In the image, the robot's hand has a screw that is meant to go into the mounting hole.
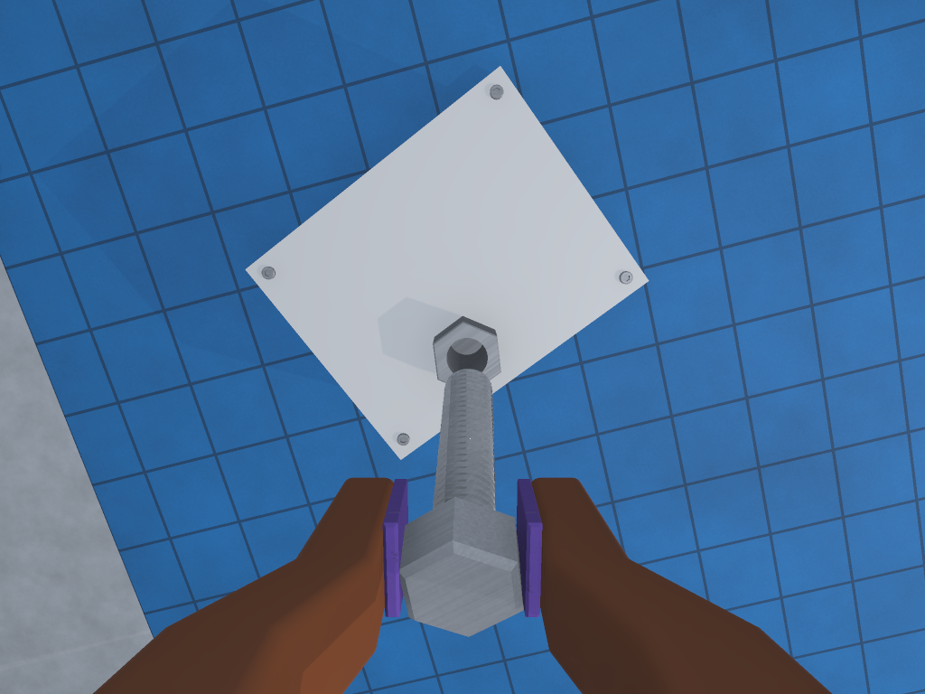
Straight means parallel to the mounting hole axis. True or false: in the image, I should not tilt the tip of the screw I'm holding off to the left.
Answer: False

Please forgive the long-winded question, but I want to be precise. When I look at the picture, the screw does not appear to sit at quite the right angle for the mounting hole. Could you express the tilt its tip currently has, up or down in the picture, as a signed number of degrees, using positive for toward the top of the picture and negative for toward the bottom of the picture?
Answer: +16°

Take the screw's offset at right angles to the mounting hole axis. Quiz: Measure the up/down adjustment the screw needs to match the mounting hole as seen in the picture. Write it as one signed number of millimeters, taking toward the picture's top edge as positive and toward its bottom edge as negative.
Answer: -1.2 mm

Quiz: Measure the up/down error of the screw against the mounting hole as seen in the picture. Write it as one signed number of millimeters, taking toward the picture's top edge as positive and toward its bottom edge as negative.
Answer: +1.2 mm
